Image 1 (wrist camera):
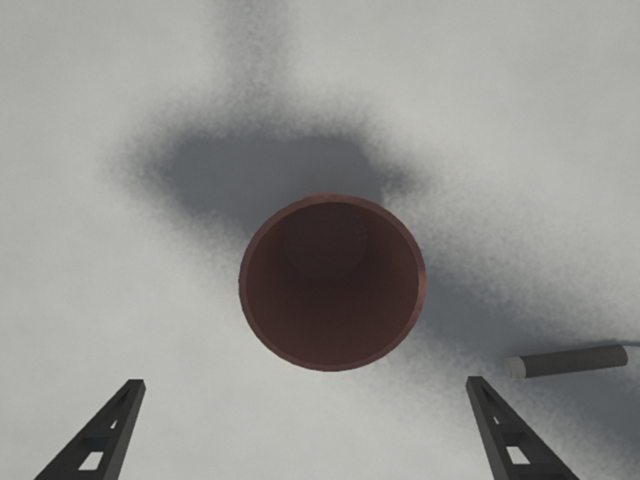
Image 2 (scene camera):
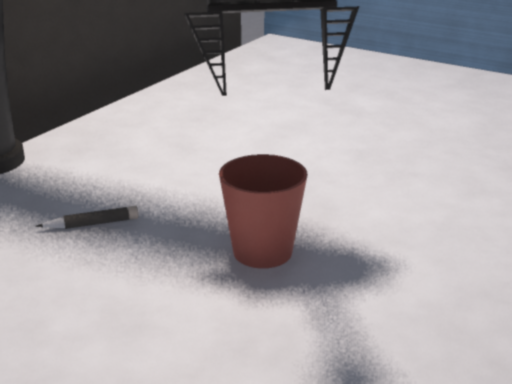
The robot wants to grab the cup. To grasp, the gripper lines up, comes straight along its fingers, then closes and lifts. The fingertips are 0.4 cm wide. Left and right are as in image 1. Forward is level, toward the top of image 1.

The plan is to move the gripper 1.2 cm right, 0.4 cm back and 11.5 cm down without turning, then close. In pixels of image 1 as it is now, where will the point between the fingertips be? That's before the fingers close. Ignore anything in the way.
[329, 270]

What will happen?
It's held firmly, and lifts cleanly.
